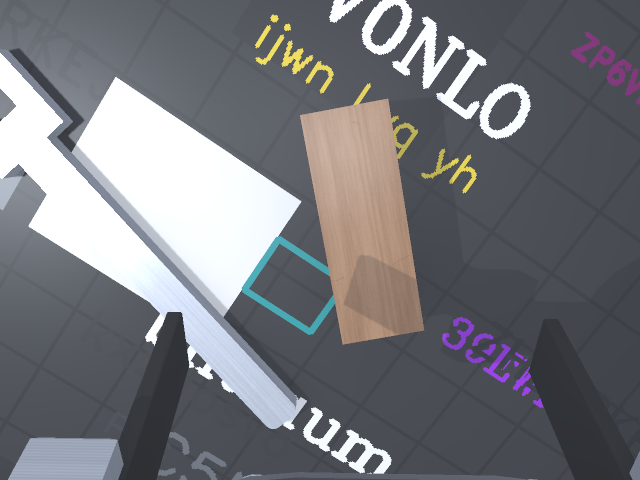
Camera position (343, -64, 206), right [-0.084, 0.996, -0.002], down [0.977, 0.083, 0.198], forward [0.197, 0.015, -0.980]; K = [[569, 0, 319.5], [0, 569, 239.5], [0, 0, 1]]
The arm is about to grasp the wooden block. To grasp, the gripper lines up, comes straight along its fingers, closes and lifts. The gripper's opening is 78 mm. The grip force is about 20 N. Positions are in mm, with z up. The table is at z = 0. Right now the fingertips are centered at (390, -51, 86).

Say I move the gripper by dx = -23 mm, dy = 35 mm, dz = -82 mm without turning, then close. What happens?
A finger hits the wooden block on the way in.
